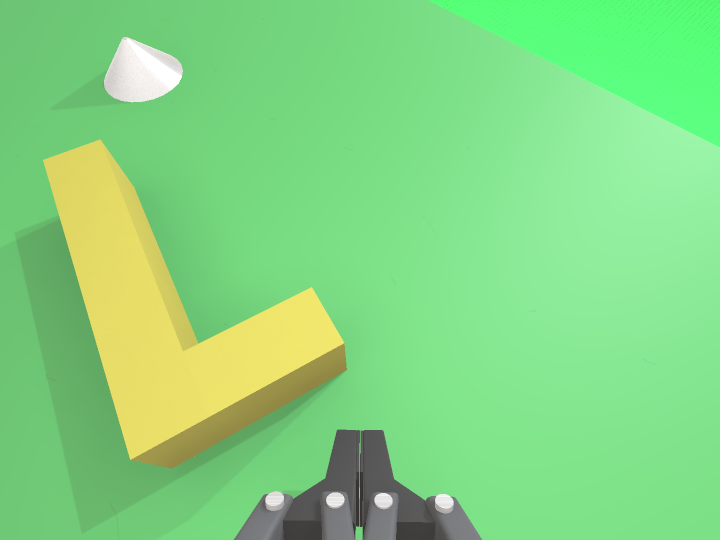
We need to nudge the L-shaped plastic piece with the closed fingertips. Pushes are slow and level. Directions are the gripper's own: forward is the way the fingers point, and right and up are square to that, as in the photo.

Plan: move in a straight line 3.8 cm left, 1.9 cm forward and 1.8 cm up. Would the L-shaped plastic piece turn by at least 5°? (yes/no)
no

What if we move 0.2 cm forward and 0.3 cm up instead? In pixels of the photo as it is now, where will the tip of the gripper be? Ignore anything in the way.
(360, 444)

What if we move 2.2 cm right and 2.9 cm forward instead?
(417, 404)

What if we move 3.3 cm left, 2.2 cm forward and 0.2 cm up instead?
(273, 408)
